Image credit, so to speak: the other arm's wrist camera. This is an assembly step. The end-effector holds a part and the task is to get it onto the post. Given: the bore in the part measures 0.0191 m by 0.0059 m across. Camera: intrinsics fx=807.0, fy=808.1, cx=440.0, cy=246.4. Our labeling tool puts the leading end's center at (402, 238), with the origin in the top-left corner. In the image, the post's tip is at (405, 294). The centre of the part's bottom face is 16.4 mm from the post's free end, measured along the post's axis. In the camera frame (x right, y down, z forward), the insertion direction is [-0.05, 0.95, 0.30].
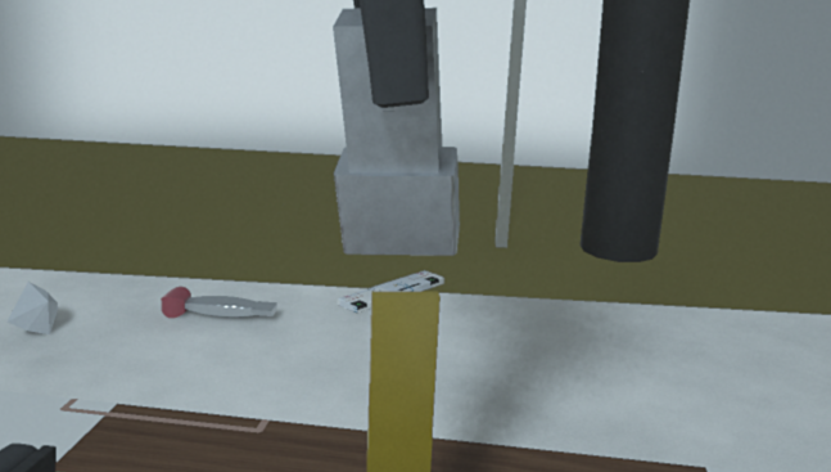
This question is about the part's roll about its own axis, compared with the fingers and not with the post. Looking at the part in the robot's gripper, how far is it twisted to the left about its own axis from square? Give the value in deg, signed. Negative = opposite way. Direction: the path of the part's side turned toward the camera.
14

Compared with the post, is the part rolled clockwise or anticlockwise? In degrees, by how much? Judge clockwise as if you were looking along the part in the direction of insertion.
13 deg clockwise

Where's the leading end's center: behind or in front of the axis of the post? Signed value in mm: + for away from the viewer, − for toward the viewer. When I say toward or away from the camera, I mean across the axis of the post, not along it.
-4.3

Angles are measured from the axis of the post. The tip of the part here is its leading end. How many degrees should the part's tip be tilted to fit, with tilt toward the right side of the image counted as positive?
-6°

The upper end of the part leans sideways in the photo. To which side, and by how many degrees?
Left, 6°

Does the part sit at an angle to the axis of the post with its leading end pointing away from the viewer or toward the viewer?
away

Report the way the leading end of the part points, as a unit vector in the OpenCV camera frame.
[0.04, 0.83, 0.56]

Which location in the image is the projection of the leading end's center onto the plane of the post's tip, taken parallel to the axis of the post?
(400, 300)
